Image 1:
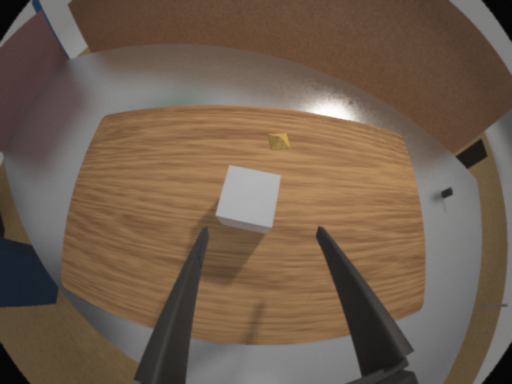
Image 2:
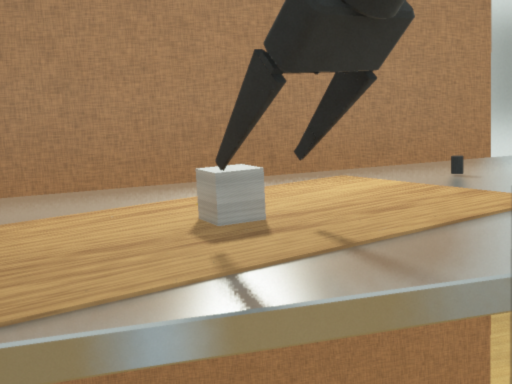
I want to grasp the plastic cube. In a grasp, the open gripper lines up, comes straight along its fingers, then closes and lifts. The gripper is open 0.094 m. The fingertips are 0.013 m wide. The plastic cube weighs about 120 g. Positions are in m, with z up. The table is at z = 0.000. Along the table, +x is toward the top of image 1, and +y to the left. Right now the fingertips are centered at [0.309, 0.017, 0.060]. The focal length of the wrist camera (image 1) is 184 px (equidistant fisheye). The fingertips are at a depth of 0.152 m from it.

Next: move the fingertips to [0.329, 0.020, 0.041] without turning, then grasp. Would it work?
Yes

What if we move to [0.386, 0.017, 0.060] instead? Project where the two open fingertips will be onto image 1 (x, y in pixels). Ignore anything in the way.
[214, 152] and [309, 154]

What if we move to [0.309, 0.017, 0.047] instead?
[211, 233] and [312, 232]

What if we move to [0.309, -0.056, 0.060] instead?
[294, 233] and [379, 226]

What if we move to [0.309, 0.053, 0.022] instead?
[182, 234] and [270, 236]

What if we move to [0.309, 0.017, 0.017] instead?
[216, 236] and [303, 236]

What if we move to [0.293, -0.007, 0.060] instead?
[235, 252] and [340, 247]

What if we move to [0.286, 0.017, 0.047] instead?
[210, 258] and [312, 256]
